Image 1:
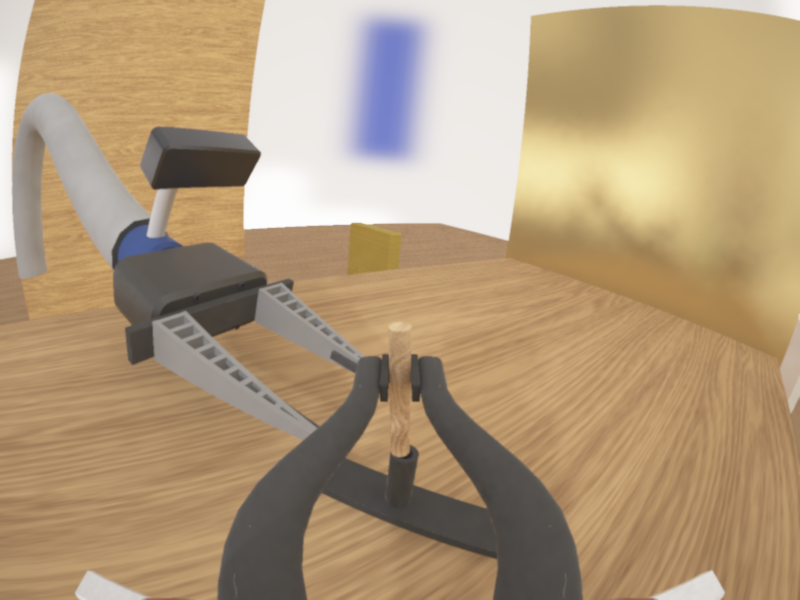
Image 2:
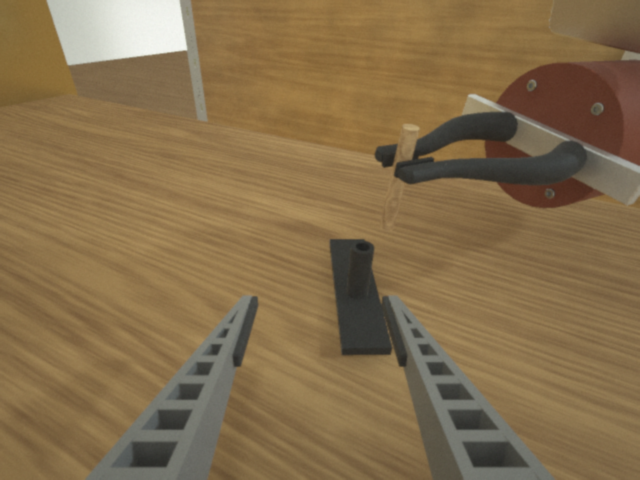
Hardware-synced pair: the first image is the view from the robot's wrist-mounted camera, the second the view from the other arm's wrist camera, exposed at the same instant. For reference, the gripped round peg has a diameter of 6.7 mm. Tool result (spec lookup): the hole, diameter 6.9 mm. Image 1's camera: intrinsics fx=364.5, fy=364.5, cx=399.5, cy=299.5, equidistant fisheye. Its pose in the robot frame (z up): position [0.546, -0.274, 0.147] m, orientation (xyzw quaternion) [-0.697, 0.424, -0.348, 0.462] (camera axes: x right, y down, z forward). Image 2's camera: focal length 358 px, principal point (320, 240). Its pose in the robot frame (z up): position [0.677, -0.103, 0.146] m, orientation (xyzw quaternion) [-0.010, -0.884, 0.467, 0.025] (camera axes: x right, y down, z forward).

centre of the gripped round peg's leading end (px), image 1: (399, 450)
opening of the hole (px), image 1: (404, 452)
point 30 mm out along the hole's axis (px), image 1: (413, 390)
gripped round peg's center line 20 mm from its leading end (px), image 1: (399, 405)
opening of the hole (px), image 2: (362, 246)
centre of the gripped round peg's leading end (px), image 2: (386, 226)
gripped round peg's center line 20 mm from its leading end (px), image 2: (395, 190)
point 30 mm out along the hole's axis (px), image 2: (369, 190)
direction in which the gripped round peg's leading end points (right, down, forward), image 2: [-0.08, 0.77, 0.63]
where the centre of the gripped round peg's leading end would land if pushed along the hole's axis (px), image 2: (383, 245)
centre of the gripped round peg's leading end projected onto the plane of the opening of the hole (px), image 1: (397, 470)
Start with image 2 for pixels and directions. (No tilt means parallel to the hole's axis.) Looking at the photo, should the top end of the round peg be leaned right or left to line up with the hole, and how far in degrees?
Left, 3.5°
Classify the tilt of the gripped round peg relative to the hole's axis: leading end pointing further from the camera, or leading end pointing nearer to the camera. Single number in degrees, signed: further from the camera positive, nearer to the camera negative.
+4.1
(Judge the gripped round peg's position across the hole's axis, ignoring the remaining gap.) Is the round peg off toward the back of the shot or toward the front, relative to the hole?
Toward the back
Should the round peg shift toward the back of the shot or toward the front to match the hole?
Toward the front
